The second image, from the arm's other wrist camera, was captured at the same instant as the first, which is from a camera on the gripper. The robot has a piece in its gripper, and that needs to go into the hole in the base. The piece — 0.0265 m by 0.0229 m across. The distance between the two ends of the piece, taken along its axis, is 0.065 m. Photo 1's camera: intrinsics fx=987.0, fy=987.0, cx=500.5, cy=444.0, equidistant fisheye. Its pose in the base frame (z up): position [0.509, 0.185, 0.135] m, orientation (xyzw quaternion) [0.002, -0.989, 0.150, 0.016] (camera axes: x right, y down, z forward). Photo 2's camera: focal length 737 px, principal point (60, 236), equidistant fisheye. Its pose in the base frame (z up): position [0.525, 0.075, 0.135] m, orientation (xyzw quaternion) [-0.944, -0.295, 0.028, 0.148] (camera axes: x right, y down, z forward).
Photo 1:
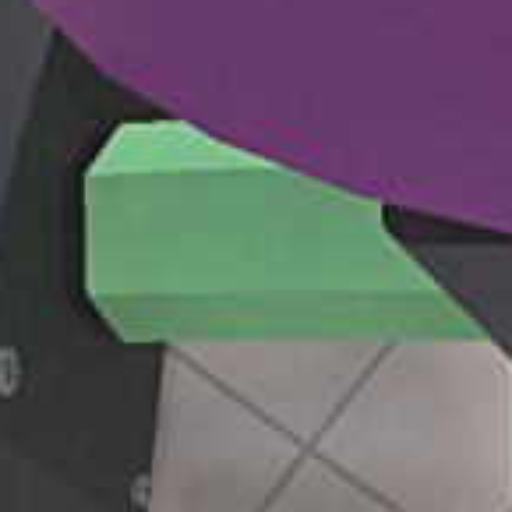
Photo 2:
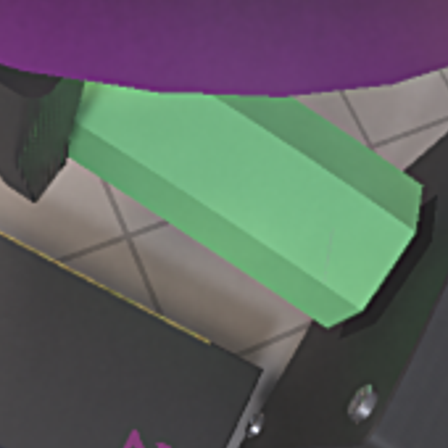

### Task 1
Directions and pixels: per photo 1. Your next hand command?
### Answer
It's lined up and straight, so guide it straight in.
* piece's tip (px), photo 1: (121, 233)
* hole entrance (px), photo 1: (100, 234)
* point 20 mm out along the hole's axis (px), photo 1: (258, 229)
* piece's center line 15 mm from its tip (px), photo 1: (239, 229)
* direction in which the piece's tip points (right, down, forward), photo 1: [-1.00, -0.01, -0.03]
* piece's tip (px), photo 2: (375, 257)
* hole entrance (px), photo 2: (388, 268)
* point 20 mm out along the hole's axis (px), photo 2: (283, 196)
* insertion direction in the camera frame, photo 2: [0.82, 0.55, -0.14]
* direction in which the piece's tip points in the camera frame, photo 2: [0.82, 0.55, -0.14]
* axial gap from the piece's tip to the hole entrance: 3 mm
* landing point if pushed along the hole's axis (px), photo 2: (389, 267)
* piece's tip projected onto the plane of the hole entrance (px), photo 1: (100, 234)

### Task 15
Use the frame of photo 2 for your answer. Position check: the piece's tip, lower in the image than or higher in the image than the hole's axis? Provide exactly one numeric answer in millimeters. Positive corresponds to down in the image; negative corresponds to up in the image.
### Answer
0
